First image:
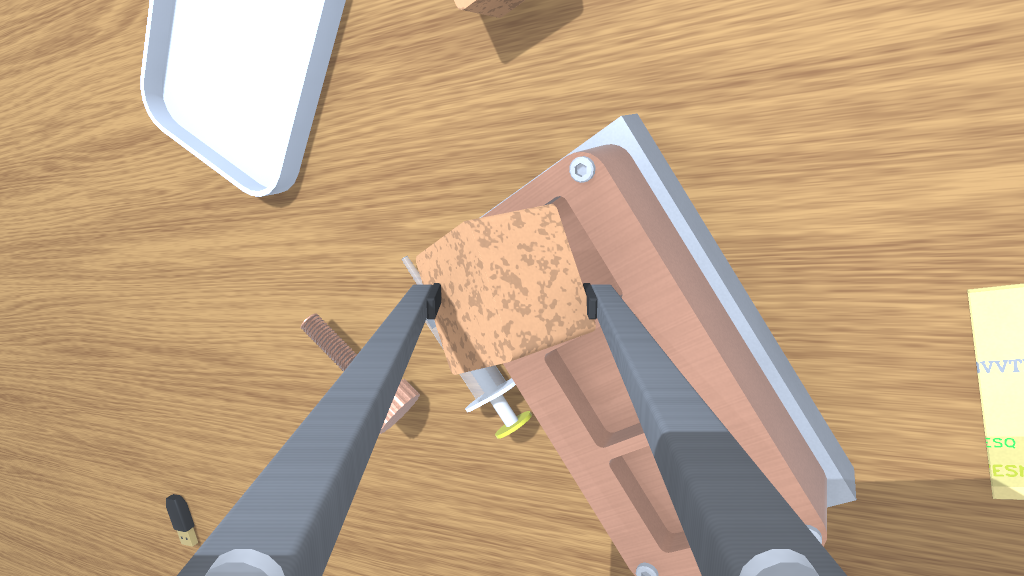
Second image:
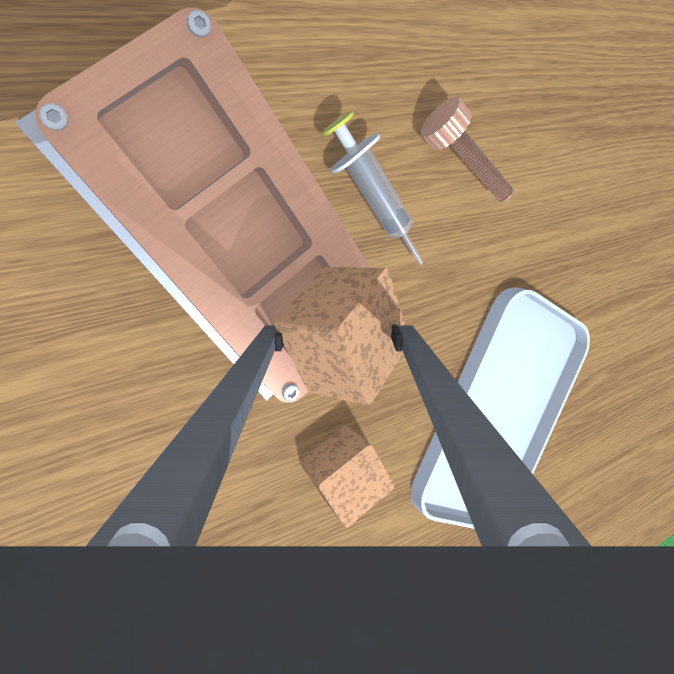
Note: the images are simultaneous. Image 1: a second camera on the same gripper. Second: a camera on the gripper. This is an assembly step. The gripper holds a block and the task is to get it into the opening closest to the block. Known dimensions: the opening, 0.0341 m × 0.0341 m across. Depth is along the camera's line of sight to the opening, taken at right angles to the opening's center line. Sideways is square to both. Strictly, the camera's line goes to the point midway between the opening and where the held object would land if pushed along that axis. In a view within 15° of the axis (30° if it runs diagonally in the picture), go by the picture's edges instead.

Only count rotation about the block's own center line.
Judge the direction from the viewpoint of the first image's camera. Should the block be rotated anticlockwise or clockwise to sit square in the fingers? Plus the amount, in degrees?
clockwise, 32 deg

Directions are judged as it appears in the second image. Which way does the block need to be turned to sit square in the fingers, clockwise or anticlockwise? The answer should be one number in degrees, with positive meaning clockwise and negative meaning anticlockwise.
+32

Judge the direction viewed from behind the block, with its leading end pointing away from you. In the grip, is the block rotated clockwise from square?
no

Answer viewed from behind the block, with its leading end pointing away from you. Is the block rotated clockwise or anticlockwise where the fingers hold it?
anticlockwise
